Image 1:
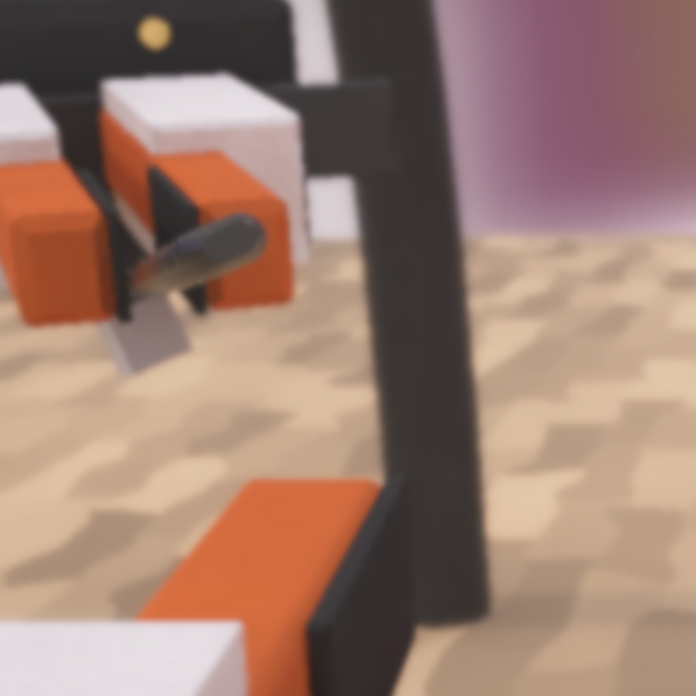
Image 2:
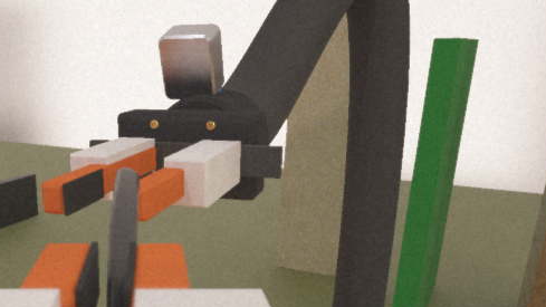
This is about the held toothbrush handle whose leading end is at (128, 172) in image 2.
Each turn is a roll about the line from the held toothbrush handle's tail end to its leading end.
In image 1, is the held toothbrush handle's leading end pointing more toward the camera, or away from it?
toward
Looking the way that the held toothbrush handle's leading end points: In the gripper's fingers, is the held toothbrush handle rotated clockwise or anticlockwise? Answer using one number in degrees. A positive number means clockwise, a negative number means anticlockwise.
18.1
